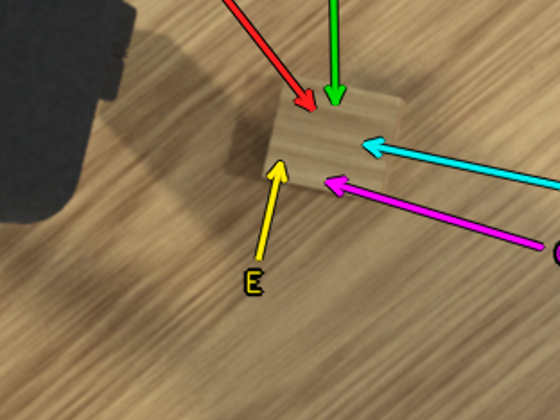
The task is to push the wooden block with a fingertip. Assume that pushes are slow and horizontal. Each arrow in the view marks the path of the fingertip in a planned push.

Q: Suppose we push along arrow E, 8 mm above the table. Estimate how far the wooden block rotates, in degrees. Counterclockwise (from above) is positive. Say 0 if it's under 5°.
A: -32
